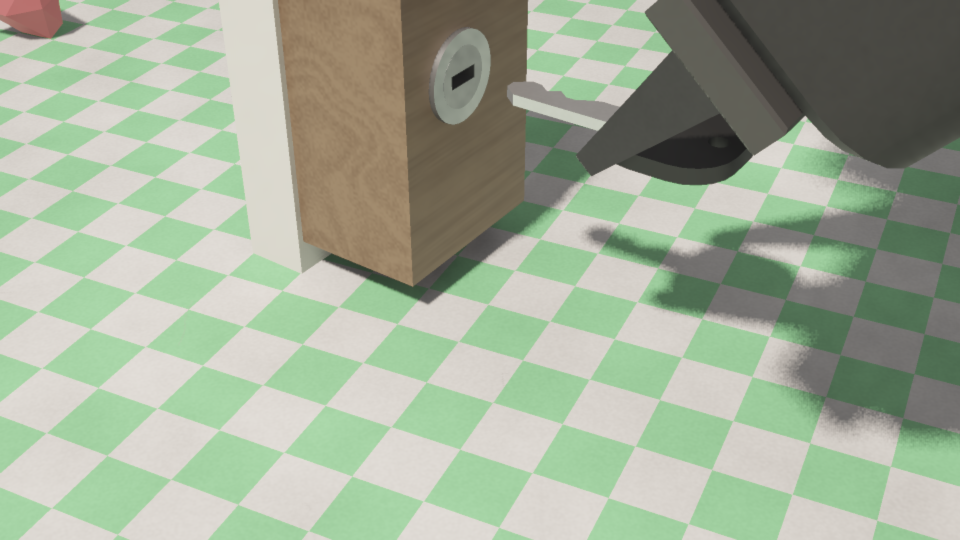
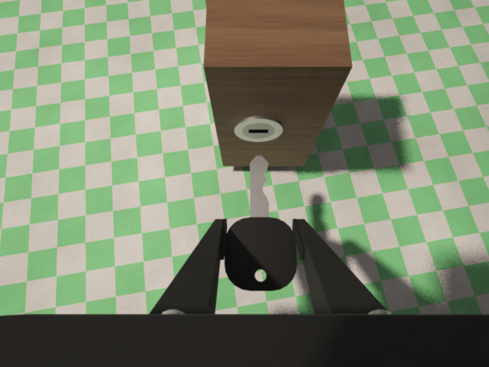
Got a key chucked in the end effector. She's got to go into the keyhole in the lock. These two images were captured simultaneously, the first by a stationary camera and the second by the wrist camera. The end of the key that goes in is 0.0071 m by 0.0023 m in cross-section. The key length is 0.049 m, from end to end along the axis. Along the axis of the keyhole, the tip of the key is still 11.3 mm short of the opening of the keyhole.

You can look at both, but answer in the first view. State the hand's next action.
It's lined up and straight, so push it straight in.
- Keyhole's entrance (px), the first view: (463, 77)
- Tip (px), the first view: (510, 89)
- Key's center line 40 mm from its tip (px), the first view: (697, 144)
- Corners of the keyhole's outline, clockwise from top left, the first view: (451, 77), (474, 63), (474, 77), (451, 90)
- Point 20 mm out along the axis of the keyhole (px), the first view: (548, 102)
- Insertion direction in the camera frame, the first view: [-0.82, -0.32, 0.48]
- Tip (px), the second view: (259, 156)
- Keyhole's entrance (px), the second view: (258, 131)
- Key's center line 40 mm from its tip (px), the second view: (260, 263)
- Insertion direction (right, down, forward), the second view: [0.00, -0.95, 0.31]
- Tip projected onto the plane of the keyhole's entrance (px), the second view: (258, 130)
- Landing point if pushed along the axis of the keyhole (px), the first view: (463, 75)
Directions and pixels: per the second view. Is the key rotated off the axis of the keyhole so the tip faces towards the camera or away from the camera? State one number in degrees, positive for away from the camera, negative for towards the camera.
0
